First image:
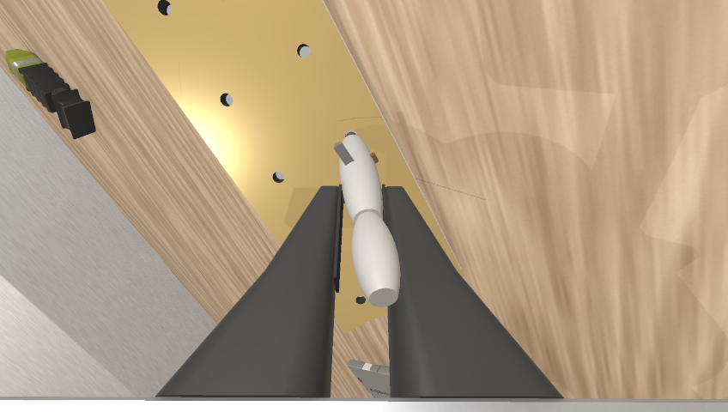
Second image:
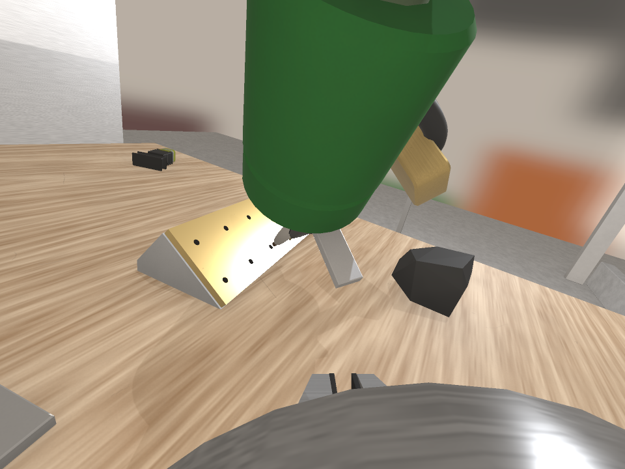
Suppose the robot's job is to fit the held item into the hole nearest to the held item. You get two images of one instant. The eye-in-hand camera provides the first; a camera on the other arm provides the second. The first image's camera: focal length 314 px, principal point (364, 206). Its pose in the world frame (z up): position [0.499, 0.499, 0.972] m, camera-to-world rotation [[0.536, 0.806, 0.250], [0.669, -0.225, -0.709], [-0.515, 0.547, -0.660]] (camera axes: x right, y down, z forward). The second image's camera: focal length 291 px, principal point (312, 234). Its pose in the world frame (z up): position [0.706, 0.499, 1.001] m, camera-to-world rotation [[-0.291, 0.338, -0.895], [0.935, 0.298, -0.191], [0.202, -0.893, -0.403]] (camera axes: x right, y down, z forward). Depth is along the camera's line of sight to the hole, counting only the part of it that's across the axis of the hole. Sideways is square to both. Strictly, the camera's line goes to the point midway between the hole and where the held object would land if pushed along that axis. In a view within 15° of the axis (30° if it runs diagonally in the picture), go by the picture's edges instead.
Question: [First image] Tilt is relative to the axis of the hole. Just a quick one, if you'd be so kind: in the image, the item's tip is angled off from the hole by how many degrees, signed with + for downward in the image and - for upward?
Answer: -17.0°

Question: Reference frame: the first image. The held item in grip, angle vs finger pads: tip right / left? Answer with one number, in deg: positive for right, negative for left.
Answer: -6.5

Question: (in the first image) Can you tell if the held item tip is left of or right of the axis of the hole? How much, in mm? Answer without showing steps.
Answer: right, 0.1 mm

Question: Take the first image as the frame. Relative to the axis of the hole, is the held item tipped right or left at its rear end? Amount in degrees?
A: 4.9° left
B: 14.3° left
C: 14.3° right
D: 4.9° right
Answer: D

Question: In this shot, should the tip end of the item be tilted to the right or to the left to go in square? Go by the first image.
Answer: It should be tilted to the right.
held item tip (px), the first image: (351, 137)
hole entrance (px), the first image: (351, 135)
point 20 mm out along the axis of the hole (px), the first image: (350, 143)
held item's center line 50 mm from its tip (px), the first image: (371, 236)
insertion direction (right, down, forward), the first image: [-0.03, -0.33, 0.94]
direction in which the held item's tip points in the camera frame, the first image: [-0.11, -0.59, 0.80]
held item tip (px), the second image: (274, 244)
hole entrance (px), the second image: (270, 246)
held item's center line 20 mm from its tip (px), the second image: (285, 233)
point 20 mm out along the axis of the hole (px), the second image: (287, 234)
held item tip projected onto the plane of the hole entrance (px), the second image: (270, 246)
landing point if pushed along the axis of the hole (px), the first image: (351, 135)

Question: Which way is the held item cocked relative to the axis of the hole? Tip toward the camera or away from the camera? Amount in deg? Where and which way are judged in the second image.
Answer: away, 17.3°

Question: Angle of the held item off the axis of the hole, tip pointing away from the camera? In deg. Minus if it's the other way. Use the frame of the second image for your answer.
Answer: 17.3
